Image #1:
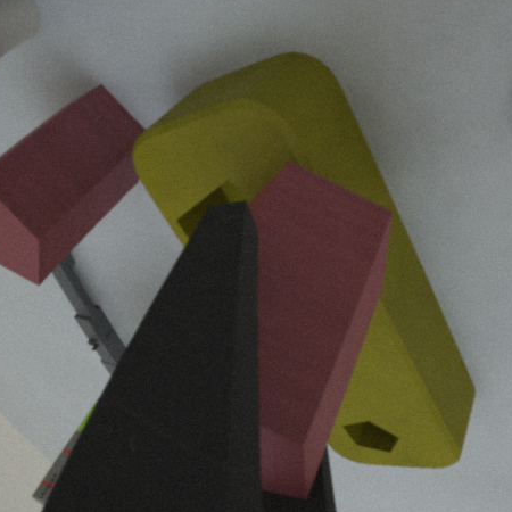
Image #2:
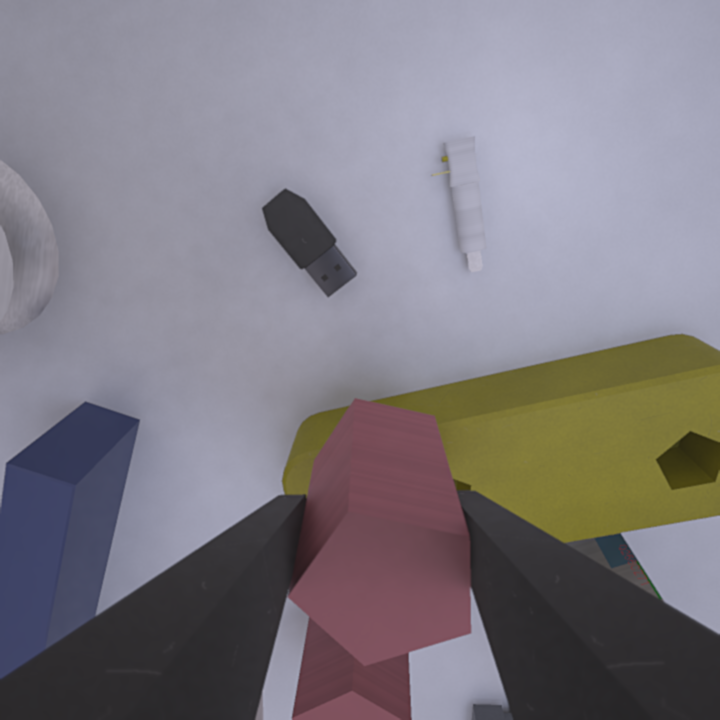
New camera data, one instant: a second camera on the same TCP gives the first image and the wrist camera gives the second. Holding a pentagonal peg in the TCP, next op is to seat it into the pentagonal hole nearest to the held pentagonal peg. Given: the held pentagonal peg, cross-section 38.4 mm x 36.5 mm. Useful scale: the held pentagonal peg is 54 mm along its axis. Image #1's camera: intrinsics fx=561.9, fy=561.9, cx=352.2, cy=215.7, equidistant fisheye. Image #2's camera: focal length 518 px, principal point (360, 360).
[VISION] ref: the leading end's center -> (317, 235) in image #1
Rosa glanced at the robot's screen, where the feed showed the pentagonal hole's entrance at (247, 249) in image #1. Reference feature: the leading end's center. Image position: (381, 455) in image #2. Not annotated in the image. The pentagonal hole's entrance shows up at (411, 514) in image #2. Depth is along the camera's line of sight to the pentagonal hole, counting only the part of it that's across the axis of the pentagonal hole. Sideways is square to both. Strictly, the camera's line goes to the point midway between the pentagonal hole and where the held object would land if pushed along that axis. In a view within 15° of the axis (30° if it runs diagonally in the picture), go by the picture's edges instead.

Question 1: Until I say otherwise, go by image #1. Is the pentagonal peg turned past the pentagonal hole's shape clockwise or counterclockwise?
counterclockwise
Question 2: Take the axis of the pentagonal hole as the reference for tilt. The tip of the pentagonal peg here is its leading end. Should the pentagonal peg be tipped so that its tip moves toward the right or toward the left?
Its tip should move toward the right.
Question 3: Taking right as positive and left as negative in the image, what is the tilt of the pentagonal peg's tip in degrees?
-3°
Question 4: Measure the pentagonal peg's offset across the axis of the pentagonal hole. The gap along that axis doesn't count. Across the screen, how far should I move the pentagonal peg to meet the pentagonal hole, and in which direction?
12 mm to the left
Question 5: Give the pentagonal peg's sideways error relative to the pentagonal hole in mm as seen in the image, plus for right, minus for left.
+12 mm
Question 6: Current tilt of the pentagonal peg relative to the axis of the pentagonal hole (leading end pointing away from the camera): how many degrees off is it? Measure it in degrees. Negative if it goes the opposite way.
-1
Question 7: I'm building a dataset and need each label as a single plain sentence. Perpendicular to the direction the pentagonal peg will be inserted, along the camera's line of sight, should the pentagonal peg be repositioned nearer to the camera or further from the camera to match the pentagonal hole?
It should be repositioned further from the camera.
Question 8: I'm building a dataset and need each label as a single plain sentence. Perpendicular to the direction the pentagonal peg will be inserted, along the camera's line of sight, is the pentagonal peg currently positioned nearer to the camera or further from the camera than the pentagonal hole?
It is positioned nearer to the camera.
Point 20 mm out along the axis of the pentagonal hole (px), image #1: (210, 303)
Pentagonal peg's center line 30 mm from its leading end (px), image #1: (266, 336)
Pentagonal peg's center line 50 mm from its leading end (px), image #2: (387, 575)
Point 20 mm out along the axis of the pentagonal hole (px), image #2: (414, 559)
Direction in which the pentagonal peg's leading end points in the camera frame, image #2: [0.01, -0.32, 0.95]
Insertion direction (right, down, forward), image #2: [0.05, -0.35, 0.94]
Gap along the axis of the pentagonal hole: 4 mm
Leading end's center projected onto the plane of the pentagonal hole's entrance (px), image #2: (381, 449)
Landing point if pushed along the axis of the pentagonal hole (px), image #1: (323, 225)
